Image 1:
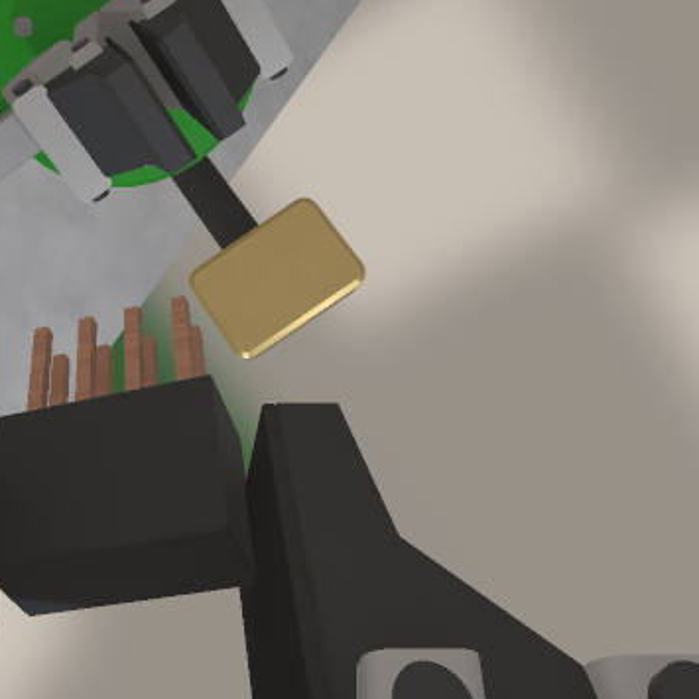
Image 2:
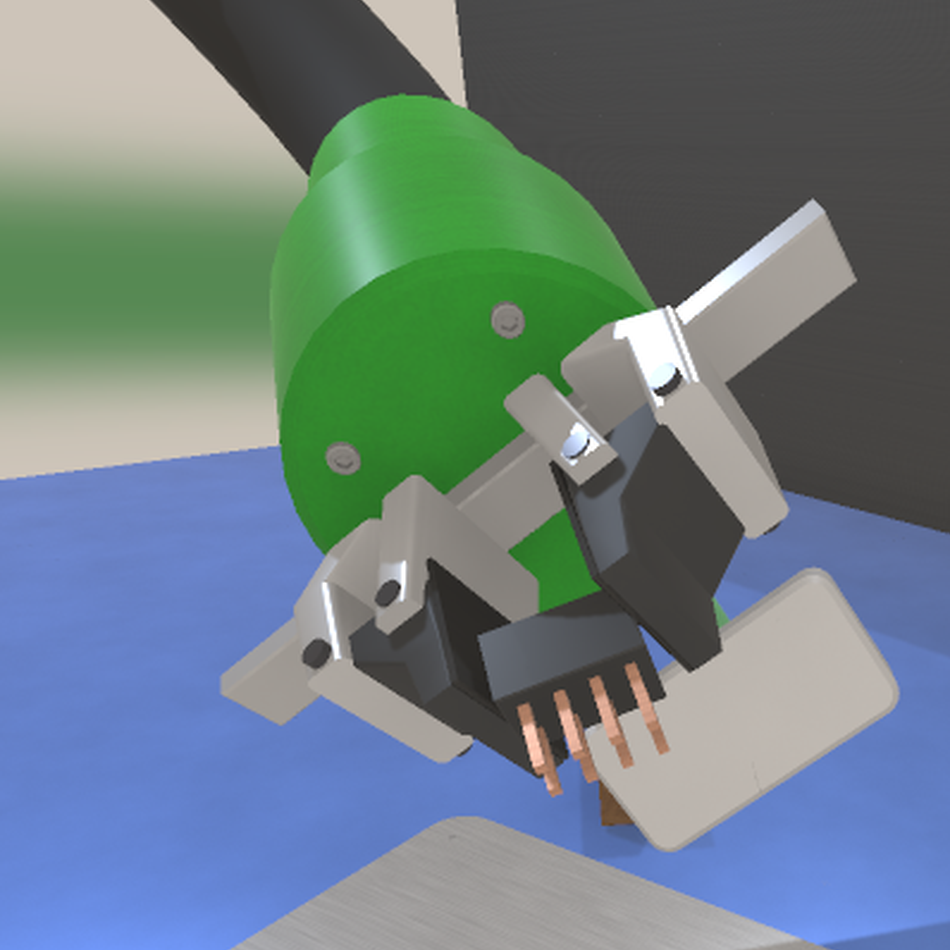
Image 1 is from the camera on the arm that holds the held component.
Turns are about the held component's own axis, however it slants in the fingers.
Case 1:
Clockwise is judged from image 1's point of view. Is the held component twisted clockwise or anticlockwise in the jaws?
anticlockwise

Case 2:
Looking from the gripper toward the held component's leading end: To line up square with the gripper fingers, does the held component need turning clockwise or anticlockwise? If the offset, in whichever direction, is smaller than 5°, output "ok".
clockwise

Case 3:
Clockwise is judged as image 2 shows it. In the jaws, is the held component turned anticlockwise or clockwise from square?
clockwise

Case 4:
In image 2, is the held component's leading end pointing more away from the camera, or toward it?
toward
